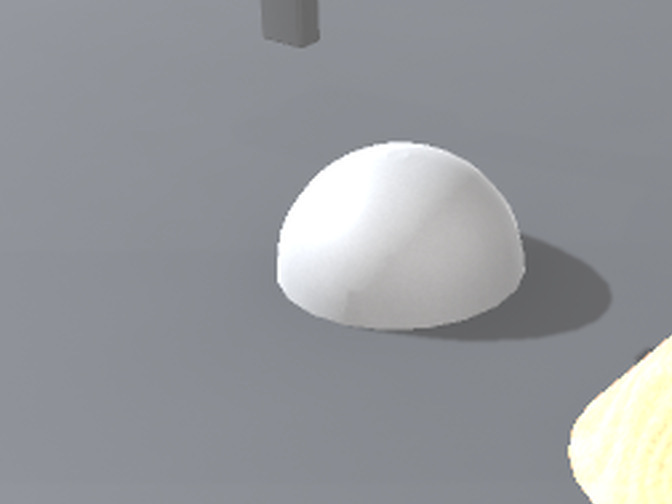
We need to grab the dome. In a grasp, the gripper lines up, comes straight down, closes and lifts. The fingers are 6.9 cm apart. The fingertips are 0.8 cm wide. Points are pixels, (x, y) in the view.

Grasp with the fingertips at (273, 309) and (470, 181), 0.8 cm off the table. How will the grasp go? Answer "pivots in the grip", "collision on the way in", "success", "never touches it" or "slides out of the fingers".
success
